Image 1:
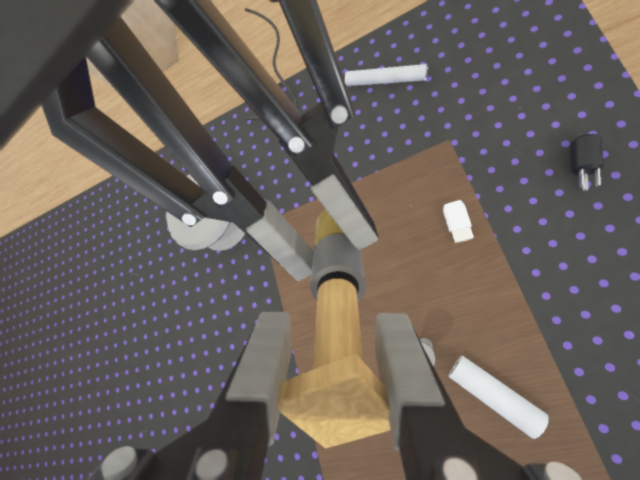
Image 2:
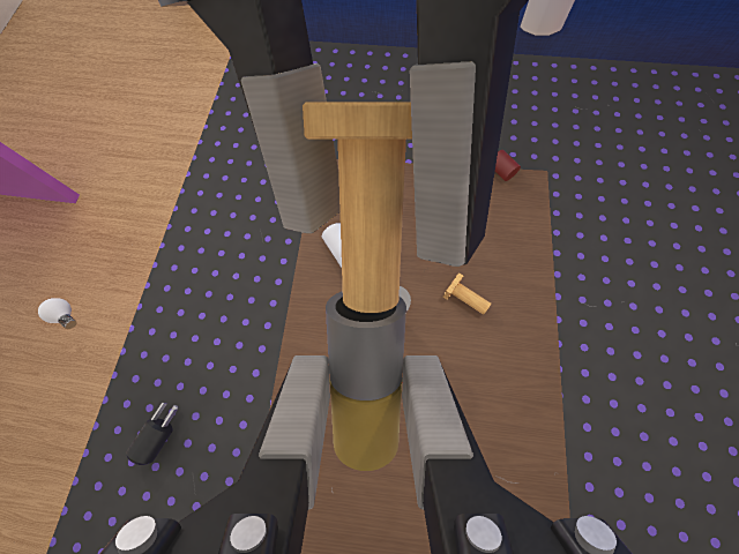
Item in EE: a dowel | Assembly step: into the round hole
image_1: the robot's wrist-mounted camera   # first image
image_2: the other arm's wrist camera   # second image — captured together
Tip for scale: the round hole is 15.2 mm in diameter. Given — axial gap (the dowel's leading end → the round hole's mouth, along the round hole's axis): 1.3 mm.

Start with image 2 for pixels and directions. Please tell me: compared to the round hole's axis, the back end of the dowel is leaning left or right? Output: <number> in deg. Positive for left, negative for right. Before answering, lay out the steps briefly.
Tip at [370, 298]
30 mm back along its center line: [371, 175]
If it were straight, that would be at [371, 175]
The difference has a component of 0.0 px right
At about 4.69 px/mm, that's 0.0 / 4.69 = 0.0 mm
Its back end leans asin(0.0 / 30) = 0° that way
Final answer: 0

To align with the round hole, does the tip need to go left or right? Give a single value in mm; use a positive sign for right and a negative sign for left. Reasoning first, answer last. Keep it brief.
Tip at [370, 298], round hole at [366, 305]
Gap along the axis ≈ 1.3 mm
Pushed straight in, it lands at [370, 302]
Its miss has a component of 4.7 px right
Scale that way ≈ 4.0 px/mm
Offset = 4.7 / 4.0 = 1.2 mm
Final answer: -1.2

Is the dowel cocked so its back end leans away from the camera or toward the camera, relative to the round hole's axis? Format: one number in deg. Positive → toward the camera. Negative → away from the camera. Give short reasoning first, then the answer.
If it were straight, the dowel would be seen about 61° from end-on
It's seen about 61° from end-on
Its back end leans 61 - 61 = 0°
Final answer: 0

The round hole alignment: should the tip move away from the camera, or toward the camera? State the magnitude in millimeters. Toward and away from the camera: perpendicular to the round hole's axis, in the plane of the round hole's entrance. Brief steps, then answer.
Image 2: tip at [370, 298], round hole at [366, 305]
Image 1: tip at [337, 294], round hole at [338, 287]
Let g be the gap along the axis, d the offset away from image 2's camera, and s the offset to the right in image 2
s ≈ 1.2 mm
In image 2 it looks 1.8 mm out along the axis: 0.87 g + 0.5 d = 1.8
In image 1 it looks -0.4 mm across the axis (right is positive): 0.51 d - 0.86 s = -0.4
Solving: g = 1.4 mm, d = 1.2 mm
Final answer: Toward, 1.2 mm
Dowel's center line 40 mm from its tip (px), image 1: [339, 401]
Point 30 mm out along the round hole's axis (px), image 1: [339, 358]
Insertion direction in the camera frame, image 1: [0.04, -0.52, 0.85]
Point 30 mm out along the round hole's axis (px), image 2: [366, 182]
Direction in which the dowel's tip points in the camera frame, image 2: [0.00, 0.90, 0.43]
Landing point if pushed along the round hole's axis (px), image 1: [337, 291]
